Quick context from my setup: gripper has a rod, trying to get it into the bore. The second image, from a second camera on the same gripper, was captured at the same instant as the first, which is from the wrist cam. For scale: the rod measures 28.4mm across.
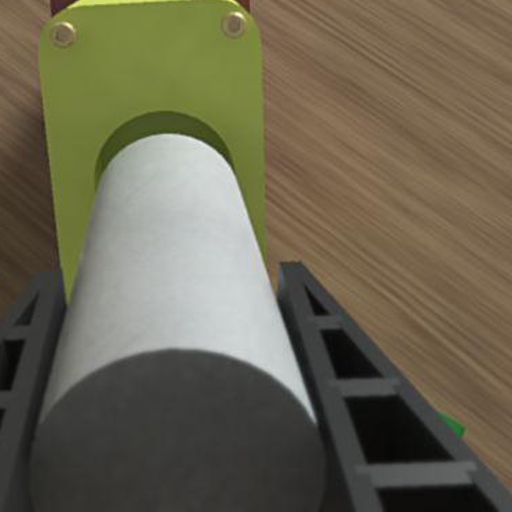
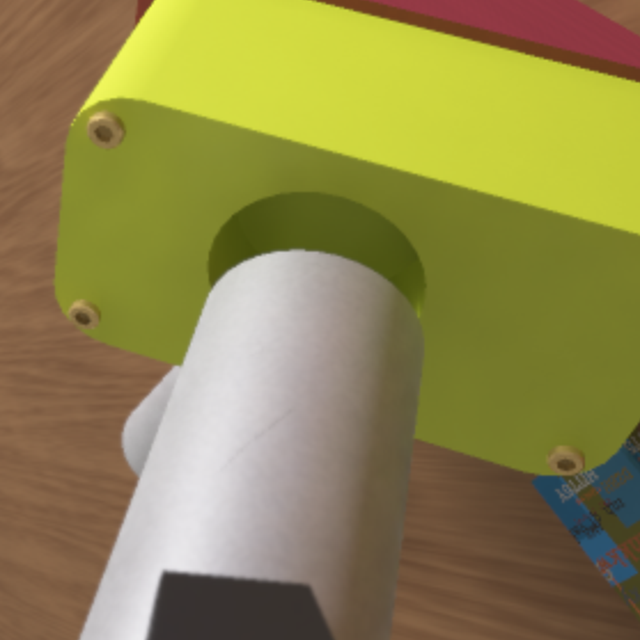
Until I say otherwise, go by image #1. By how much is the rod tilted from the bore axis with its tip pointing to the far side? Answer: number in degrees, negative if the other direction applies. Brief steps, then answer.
If it were straight, the rod would be seen about 19° from end-on
It's seen about 19° from end-on
Its back end leans 19 - 19 = 0°
Answer: 0
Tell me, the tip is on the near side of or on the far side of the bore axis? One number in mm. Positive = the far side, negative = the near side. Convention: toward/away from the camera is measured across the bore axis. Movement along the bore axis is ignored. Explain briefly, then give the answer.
Image #1: tip at (168, 204), bore at (164, 180)
Image #2: tip at (310, 339), bore at (313, 282)
Let g be the gap along the axis, d the offset away from image #1's camera, and s the offset to the right in image #1
s ≈ 0.6 mm
In image #1 it looks 4.7 mm out along the axis: 0.29 g + 0.96 d - 0.01 s = 4.7
In image #2 it looks 7.1 mm out along the axis: 0.64 g + 0.06 d - 0.77 s = 7.1
Solving: g = 11.7 mm, d = 1.4 mm
Answer: +1.4
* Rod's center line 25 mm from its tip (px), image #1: (169, 252)
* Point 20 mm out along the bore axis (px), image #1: (165, 211)
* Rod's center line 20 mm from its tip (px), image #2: (281, 454)
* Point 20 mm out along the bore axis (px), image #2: (286, 383)
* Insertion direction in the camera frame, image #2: [0.29, -0.64, 0.71]
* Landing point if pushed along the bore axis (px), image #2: (324, 282)
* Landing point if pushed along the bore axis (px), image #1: (167, 186)
